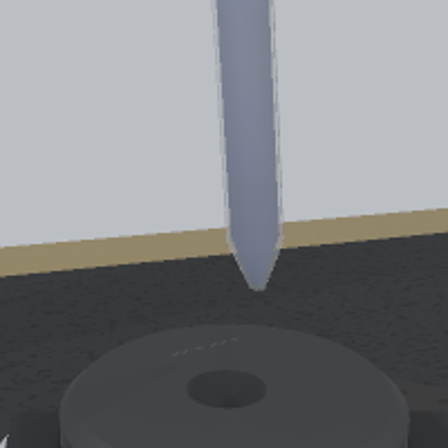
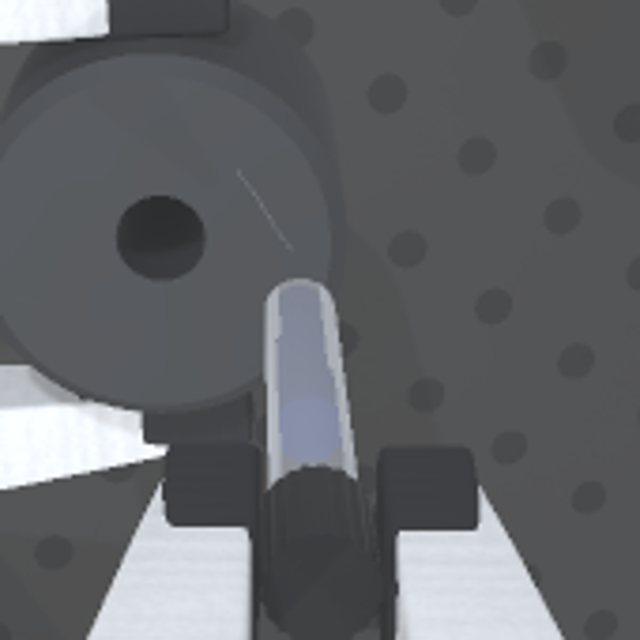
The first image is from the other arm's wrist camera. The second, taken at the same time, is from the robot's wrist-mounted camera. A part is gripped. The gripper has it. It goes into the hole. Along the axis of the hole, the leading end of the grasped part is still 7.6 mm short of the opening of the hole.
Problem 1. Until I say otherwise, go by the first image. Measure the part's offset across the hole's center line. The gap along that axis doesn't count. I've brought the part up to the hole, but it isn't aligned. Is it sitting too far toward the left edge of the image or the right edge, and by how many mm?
The right edge, 4.1 mm
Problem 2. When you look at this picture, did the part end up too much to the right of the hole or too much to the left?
right
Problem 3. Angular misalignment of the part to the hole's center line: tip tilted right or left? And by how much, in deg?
Right, 4°
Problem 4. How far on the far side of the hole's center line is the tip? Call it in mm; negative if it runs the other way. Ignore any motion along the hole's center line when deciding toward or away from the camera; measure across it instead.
16.3
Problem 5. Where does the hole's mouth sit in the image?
[226, 388]
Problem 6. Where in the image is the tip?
[257, 287]
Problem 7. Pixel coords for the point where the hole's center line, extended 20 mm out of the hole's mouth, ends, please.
[228, 248]
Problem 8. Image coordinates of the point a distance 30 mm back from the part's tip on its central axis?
[246, 78]
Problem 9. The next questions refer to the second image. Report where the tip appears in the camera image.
[298, 292]
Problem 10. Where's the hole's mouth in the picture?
[160, 238]
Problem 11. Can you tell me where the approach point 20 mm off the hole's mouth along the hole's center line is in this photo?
[152, 301]
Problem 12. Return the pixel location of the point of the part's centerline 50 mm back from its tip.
[311, 456]
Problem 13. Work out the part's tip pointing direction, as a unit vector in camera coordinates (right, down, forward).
[-0.01, -0.34, 0.94]
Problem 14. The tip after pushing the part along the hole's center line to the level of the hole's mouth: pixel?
[297, 269]
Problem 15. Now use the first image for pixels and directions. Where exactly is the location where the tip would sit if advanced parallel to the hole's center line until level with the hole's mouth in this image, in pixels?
[256, 336]
